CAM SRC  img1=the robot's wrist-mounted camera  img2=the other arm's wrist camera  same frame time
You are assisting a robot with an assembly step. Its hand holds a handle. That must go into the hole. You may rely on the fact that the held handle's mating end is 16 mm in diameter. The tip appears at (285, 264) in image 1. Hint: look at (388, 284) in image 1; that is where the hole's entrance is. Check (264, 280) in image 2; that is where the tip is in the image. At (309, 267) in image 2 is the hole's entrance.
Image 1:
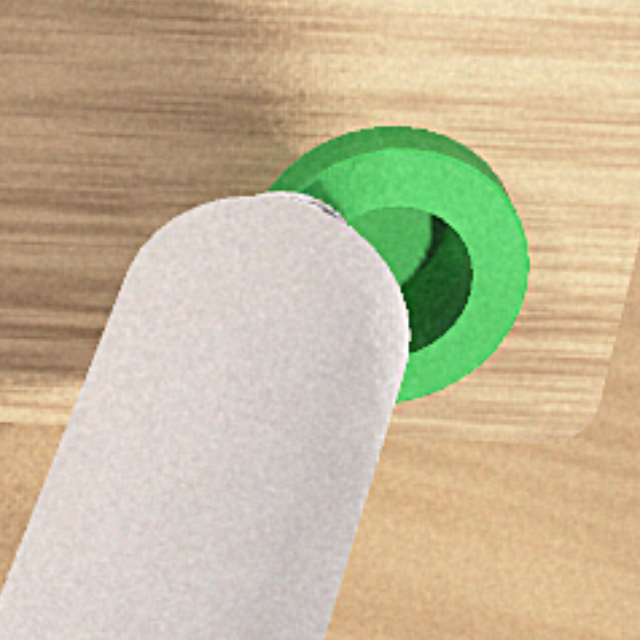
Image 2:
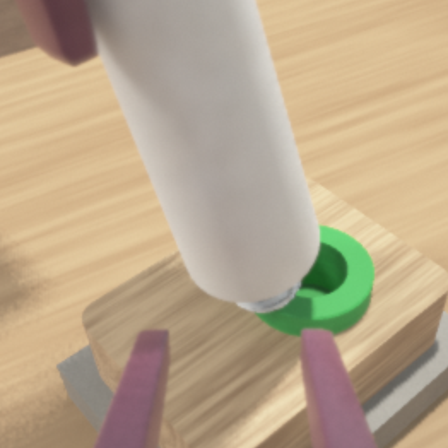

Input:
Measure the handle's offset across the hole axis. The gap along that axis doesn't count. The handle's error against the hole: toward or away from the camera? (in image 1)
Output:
Toward
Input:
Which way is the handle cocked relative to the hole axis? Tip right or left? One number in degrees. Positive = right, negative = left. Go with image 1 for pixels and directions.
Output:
13
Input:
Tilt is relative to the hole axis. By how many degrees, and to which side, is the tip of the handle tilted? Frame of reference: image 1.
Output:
13° to the right
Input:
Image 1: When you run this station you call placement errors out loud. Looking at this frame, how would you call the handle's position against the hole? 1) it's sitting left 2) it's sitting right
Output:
1
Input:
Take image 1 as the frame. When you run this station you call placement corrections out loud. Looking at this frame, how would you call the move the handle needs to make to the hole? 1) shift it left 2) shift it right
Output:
2
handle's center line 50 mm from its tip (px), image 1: (183, 557)
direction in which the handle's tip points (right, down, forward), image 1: [0.24, -0.56, 0.79]
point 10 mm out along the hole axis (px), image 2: (311, 234)
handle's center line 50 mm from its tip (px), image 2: (205, 110)
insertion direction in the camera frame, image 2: [0.04, 0.68, 0.74]
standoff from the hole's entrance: 1.9 mm
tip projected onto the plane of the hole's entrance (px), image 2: (264, 286)
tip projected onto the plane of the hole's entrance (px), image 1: (283, 256)
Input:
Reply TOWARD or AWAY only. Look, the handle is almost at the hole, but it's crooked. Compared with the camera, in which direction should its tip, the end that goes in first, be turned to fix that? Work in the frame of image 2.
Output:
TOWARD
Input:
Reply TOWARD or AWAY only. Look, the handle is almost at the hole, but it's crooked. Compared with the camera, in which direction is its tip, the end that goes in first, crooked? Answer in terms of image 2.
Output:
AWAY
